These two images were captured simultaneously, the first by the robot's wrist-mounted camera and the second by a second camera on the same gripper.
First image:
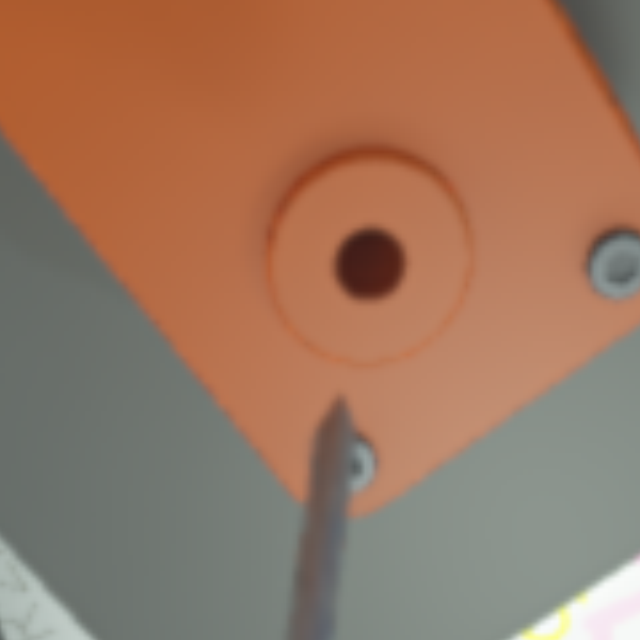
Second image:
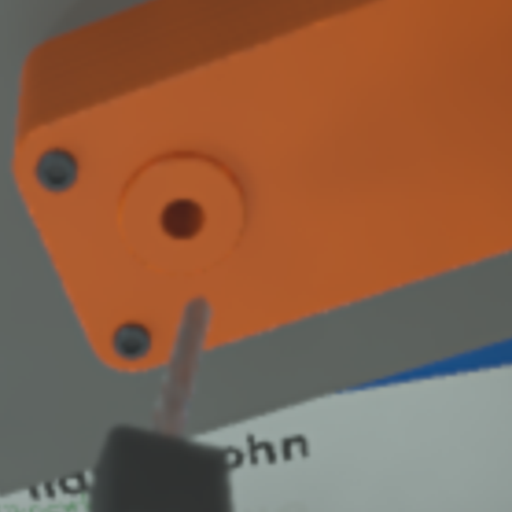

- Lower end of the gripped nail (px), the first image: (341, 395)
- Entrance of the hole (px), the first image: (370, 265)
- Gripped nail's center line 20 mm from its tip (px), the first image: (317, 583)
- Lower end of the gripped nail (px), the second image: (201, 297)
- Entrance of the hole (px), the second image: (182, 219)
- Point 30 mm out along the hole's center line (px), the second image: (195, 351)
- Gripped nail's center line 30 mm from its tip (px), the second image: (171, 411)
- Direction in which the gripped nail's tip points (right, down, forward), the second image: [0.14, -0.53, 0.84]
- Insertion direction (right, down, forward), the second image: [-0.02, -0.68, 0.74]
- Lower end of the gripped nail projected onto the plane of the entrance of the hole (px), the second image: (190, 193)
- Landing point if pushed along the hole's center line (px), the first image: (324, 268)
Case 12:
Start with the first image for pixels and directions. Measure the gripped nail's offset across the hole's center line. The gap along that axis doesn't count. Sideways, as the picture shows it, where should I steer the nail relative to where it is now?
Further right
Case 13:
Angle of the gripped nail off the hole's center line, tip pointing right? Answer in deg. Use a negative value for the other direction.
9
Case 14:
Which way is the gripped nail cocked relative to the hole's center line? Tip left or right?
Right
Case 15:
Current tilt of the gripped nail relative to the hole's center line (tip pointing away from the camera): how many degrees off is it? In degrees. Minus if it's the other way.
-10
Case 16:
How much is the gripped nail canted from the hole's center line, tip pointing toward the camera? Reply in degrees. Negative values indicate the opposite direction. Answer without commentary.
10
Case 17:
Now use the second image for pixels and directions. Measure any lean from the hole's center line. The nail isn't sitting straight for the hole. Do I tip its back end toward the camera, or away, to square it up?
Away
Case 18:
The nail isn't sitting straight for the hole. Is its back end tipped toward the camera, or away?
Toward
